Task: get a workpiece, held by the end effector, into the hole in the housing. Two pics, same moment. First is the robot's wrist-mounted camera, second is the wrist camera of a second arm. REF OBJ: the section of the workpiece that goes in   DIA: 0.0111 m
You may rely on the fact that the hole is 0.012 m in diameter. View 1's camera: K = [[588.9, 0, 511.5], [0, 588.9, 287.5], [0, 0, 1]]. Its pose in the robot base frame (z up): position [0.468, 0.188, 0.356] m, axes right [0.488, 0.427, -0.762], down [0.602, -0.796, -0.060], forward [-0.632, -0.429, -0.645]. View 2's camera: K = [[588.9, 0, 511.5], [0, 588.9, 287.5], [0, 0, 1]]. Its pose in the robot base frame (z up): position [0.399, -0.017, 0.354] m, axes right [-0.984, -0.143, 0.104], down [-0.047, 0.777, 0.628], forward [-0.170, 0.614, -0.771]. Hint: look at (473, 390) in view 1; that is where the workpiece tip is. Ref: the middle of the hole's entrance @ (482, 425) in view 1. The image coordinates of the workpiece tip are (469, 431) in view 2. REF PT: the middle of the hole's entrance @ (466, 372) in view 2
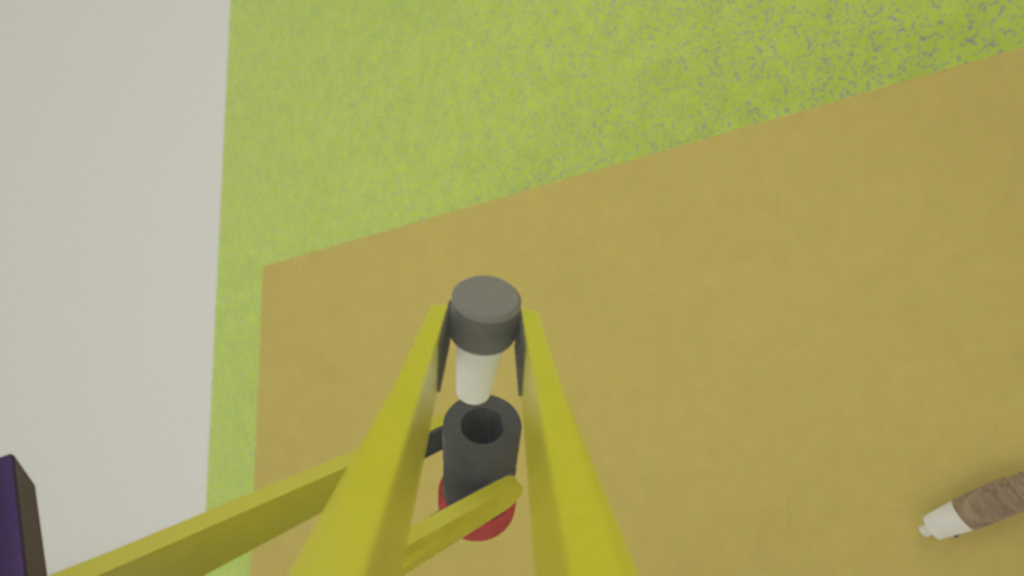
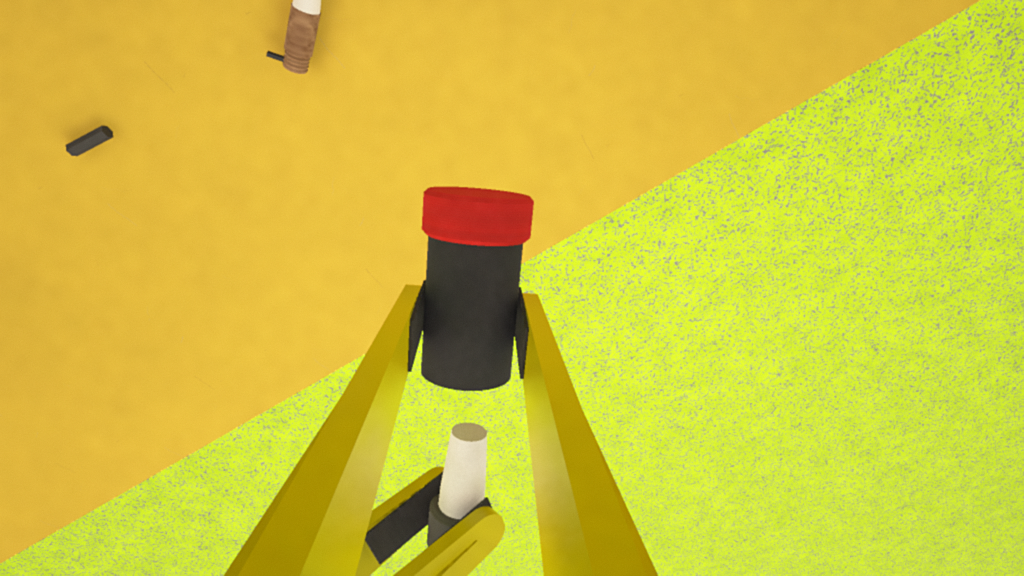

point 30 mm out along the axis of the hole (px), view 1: (487, 350)
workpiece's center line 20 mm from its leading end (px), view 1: (481, 336)
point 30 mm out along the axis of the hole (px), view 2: (457, 483)
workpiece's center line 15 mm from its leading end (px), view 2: (463, 484)
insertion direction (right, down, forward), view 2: [0.09, -0.97, -0.24]
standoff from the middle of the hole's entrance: 14 mm
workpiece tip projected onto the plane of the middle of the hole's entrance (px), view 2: (473, 376)
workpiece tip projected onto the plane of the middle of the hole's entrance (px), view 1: (471, 424)
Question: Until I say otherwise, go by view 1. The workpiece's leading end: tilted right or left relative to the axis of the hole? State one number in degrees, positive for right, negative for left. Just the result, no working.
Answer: -3.5
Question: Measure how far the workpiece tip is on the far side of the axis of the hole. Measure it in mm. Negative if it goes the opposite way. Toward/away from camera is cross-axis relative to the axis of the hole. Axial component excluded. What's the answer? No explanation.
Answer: 0
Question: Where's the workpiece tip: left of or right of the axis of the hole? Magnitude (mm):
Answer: 3 mm left
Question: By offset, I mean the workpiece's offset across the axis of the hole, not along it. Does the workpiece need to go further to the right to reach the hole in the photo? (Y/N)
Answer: Y
